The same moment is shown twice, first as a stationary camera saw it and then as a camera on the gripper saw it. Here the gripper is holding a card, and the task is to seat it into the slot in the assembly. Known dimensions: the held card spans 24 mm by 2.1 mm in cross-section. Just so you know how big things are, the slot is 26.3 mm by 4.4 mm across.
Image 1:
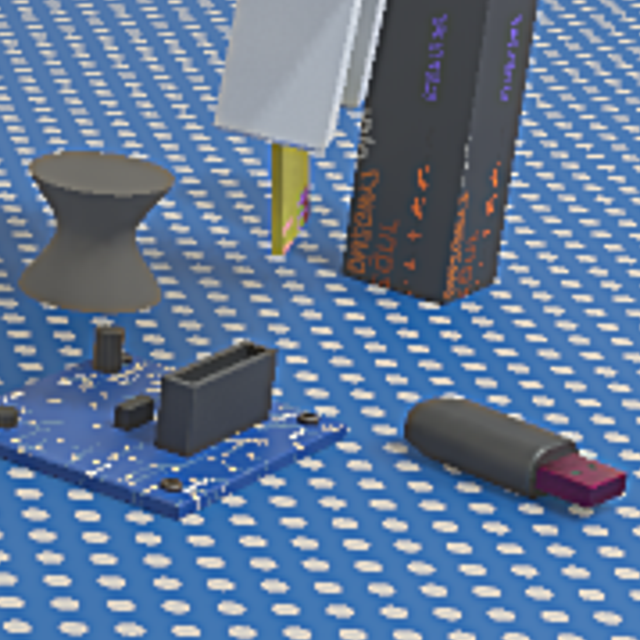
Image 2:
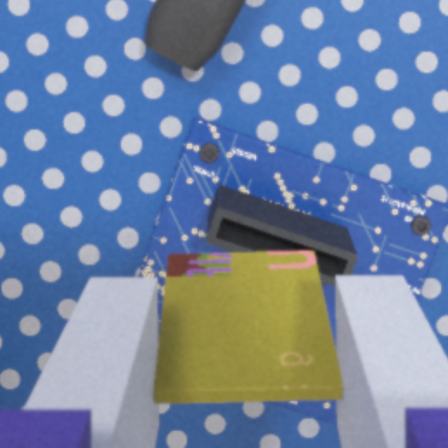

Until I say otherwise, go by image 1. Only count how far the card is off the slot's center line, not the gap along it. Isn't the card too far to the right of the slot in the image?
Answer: Yes
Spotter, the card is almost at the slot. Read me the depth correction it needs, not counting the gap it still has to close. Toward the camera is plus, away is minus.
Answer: +6.5 mm
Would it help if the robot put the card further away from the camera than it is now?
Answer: No
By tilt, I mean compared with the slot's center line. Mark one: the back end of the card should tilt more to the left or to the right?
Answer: right
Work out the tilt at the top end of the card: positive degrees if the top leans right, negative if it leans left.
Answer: -7.3°
